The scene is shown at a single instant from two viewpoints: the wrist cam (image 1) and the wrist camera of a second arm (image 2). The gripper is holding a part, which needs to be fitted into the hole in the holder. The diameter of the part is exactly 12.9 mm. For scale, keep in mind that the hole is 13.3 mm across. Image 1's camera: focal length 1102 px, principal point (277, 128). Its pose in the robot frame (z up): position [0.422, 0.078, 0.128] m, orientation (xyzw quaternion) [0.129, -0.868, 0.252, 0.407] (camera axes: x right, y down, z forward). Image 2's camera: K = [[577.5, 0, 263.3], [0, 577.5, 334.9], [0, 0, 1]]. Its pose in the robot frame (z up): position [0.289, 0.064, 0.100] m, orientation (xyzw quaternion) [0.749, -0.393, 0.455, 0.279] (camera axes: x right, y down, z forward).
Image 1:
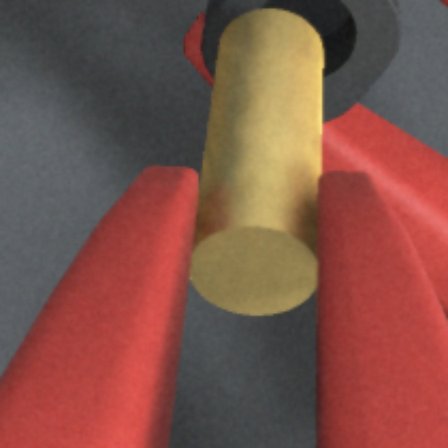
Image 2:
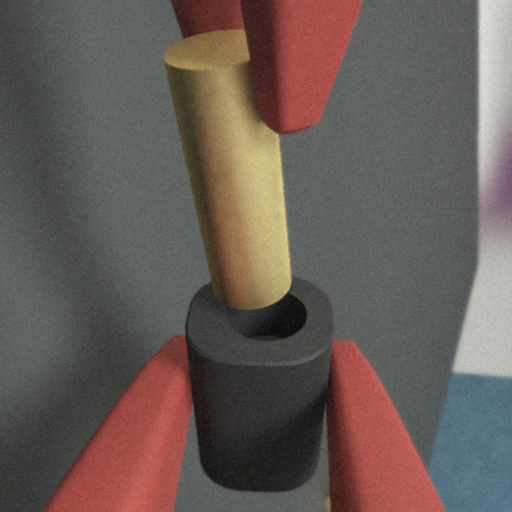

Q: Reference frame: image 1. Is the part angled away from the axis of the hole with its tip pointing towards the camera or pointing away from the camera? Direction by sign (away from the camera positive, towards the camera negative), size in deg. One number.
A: -7

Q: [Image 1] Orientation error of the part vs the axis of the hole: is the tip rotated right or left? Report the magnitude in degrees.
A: 0 degrees

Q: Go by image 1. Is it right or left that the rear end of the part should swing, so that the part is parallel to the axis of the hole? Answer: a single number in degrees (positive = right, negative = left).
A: 0
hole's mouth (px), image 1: (304, 35)
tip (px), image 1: (270, 52)
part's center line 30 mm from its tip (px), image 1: (257, 225)
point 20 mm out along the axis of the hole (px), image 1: (302, 122)
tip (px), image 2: (251, 283)
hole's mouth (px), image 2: (266, 313)
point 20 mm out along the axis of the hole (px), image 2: (267, 204)
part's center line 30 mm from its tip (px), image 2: (224, 101)
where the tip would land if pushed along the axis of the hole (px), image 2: (252, 301)
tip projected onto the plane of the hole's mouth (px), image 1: (271, 37)

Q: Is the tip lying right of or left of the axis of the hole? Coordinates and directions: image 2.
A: left
